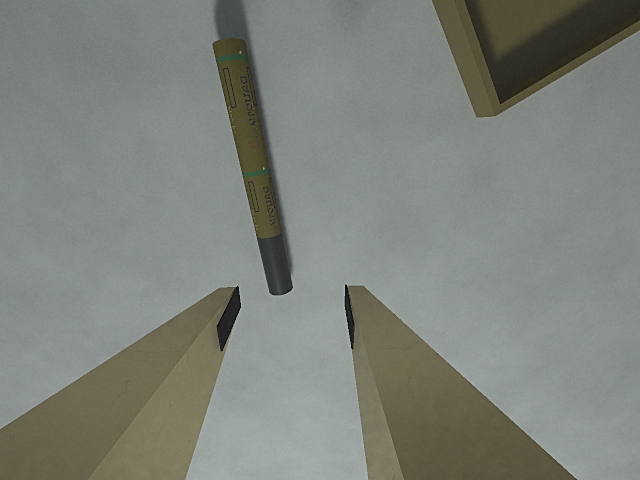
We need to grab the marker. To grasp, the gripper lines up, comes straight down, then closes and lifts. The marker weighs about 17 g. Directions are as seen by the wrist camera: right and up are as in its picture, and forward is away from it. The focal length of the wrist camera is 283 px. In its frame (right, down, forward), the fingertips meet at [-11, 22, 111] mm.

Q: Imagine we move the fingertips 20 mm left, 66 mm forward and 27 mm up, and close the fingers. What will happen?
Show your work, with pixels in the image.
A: Open fingertips: [237, 232] and [303, 231]
Their height above the table: 6 mm
Way in: clear.
The fingers overlap it by 10 mm from their tips.
Width at the pads: 17 mm
Once gripped, the pads press on it about 5° from head-on.
Weight: about 17 g
Center of mass: [259, 185], 30 mm horizontally from the middle of where it's gripped
The pads can hold that.
Answer: It's held firmly, and lifts cleanly.
